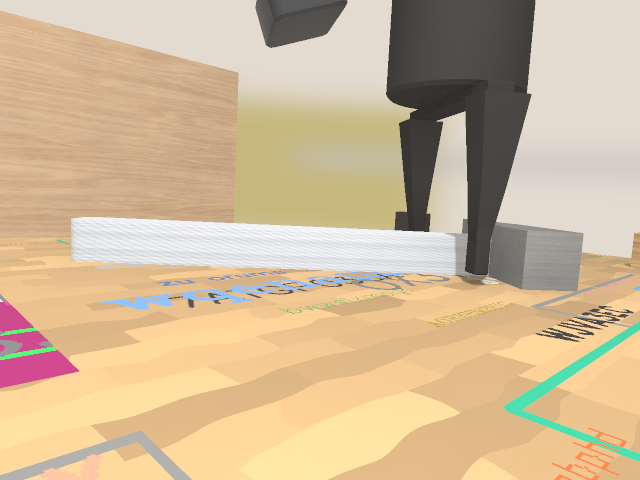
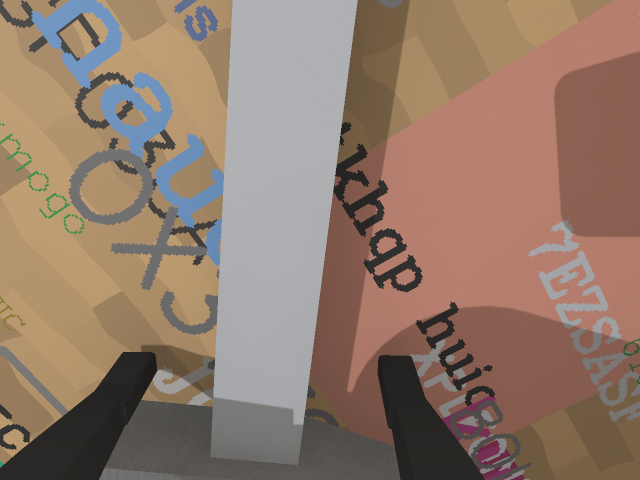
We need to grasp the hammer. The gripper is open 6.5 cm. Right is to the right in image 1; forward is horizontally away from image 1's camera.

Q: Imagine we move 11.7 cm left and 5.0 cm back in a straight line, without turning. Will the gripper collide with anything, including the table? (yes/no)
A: yes
